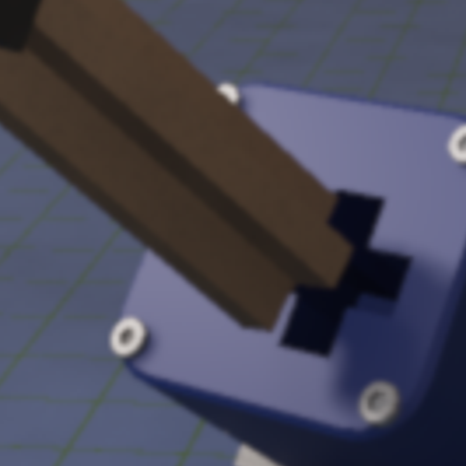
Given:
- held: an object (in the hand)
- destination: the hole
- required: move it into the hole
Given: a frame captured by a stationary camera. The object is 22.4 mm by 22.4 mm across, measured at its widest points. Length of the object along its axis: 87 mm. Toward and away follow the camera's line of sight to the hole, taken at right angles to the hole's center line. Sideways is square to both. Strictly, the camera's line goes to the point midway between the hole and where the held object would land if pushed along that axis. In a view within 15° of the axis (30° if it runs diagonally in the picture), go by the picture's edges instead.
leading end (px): [290, 262]
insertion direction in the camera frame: [0.47, 0.55, 0.69]
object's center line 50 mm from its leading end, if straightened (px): [102, 117]
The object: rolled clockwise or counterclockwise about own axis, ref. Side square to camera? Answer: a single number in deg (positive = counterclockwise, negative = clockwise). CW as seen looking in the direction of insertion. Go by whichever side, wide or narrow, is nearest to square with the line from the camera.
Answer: +22
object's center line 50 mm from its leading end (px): [66, 65]
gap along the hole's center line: 10.7 mm
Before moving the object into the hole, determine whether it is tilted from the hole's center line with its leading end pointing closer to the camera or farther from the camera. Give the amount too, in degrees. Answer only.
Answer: closer, 15°
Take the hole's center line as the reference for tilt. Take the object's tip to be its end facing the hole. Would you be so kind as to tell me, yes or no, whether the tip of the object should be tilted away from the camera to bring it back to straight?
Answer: Yes
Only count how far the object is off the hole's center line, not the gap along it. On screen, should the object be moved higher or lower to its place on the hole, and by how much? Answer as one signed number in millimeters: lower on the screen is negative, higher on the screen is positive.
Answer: +2.7 mm
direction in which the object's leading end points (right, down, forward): [0.59, 0.65, 0.48]
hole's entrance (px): [332, 271]
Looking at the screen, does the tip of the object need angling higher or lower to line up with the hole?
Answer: Higher
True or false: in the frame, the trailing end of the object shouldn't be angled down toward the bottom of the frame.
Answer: False
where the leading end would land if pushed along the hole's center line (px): [325, 288]
